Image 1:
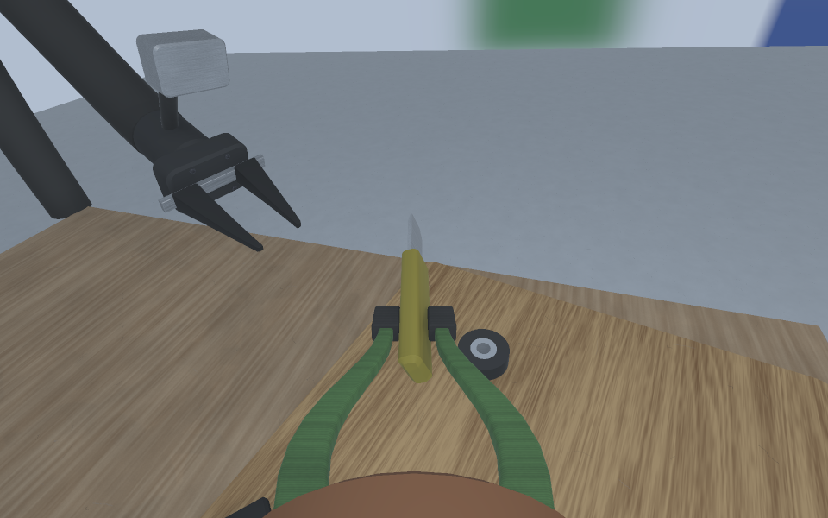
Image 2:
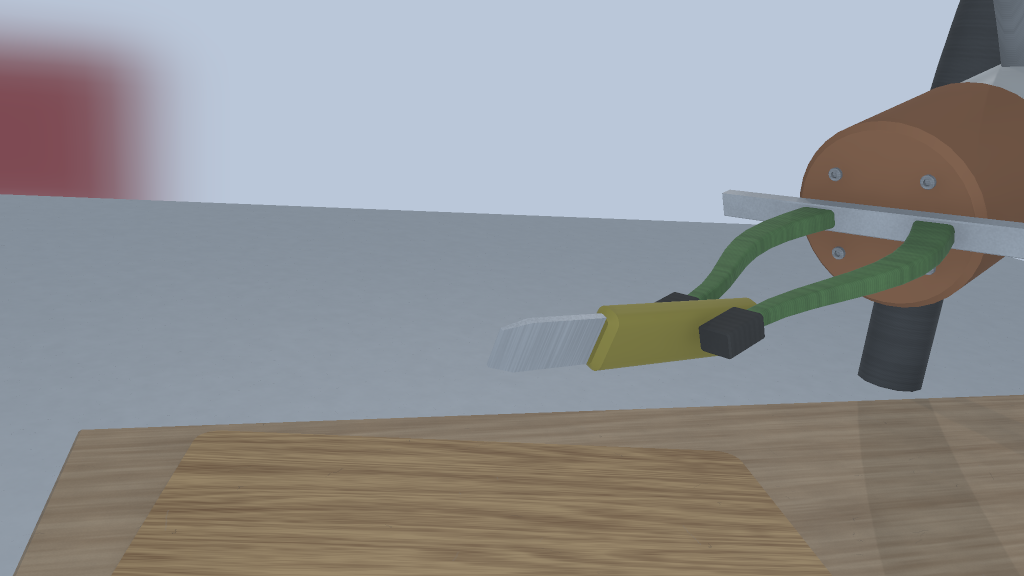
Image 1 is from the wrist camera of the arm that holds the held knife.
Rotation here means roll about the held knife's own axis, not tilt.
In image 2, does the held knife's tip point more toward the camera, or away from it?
Toward

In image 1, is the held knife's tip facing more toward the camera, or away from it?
Away

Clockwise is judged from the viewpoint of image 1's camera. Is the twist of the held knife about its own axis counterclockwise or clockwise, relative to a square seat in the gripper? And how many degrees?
Counterclockwise, 22°
